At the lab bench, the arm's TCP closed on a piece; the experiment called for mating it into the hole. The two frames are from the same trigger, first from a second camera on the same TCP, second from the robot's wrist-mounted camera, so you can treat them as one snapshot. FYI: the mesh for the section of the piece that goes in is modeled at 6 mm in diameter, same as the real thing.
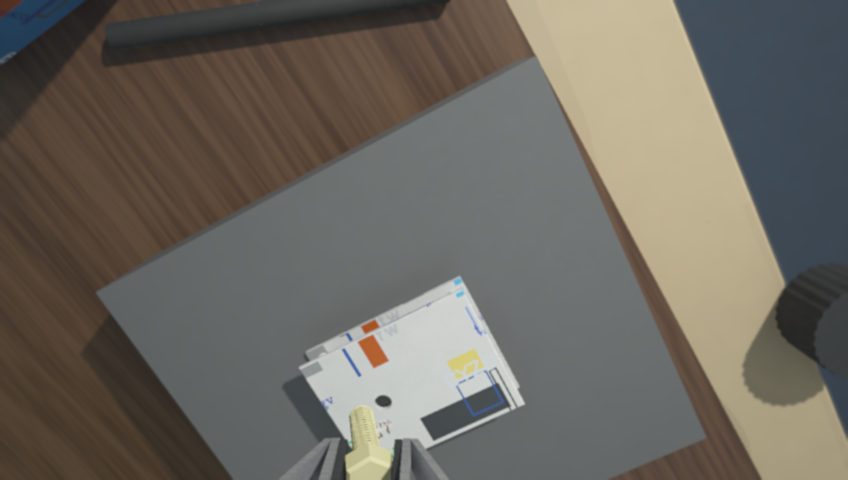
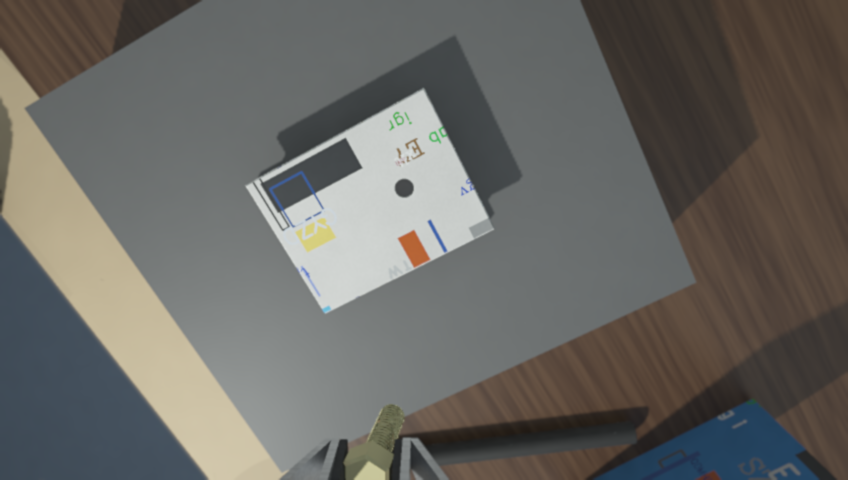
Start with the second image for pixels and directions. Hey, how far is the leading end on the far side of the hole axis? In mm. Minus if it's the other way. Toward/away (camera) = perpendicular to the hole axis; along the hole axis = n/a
41.1
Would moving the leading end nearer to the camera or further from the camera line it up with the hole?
Nearer
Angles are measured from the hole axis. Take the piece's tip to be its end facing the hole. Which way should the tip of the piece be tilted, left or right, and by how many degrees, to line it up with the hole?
Left, 11 degrees
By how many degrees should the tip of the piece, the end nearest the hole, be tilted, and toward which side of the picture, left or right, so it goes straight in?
11° to the left
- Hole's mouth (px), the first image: (383, 402)
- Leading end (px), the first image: (361, 415)
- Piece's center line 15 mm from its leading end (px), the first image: (367, 456)
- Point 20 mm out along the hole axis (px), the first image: (379, 435)
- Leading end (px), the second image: (392, 414)
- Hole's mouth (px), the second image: (404, 188)
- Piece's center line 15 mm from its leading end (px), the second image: (375, 454)
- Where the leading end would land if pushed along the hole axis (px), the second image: (403, 301)
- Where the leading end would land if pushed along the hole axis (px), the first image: (382, 302)
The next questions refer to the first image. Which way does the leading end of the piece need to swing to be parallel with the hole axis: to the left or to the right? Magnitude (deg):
11° right
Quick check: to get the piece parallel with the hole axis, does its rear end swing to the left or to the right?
Left
